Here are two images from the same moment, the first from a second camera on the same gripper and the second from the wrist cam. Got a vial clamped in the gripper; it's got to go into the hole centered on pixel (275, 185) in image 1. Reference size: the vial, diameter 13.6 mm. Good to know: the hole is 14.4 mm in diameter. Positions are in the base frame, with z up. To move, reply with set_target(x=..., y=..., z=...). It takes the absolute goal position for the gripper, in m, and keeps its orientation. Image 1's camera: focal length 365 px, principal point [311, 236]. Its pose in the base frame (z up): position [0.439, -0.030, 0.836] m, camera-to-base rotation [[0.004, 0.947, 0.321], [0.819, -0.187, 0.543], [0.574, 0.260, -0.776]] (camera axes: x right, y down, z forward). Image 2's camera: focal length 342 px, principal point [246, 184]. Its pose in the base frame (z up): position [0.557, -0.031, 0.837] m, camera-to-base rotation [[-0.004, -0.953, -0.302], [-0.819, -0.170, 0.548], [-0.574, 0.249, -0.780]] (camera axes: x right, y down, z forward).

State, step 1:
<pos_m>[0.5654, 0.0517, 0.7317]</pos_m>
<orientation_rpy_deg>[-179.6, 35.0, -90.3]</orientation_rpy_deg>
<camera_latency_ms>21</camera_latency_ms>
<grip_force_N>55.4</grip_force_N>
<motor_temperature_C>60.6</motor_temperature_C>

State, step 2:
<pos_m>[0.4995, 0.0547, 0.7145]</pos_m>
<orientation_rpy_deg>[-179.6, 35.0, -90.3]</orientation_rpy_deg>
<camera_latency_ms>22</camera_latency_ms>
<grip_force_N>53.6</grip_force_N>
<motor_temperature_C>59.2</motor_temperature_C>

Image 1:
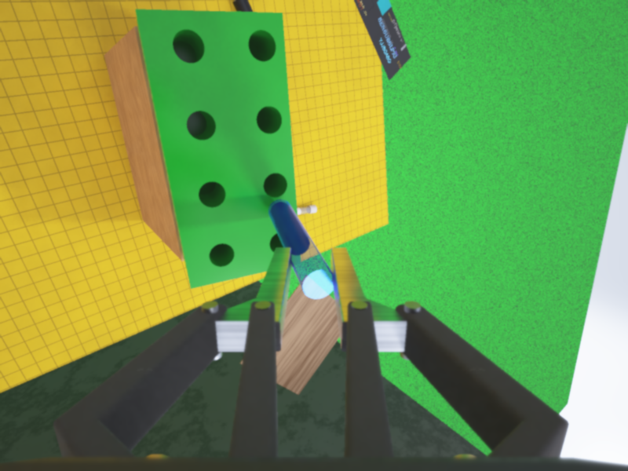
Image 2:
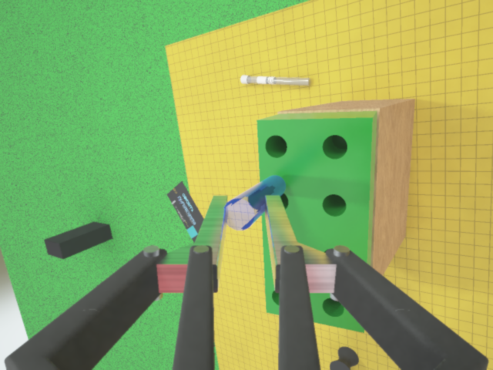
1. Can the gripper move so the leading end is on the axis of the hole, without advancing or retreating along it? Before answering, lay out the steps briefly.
Now at [0.4995, 0.0547, 0.7145]
Move by [-0.0128, 0.0003, 0.0002]
x: 0.4995 - 0.0128 = 0.4867
y: 0.0547 + 0.0003 = 0.0550
z: 0.7145 + 0.0002 = 0.7147
Answer: set_target(x=0.4867, y=0.0550, z=0.7147)
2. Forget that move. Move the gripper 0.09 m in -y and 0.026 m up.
set_target(x=0.4995, y=-0.0353, z=0.7405)
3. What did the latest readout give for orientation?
[-179.6, 35.0, -90.3]
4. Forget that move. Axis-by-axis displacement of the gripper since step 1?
[-0.0659, 0.0030, -0.0172]
